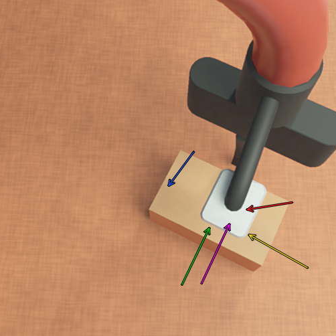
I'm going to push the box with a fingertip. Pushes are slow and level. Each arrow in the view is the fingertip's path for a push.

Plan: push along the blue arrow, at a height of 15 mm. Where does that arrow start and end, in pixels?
From (193, 151) to (168, 185)

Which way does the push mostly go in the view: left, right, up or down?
down

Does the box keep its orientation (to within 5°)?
No.
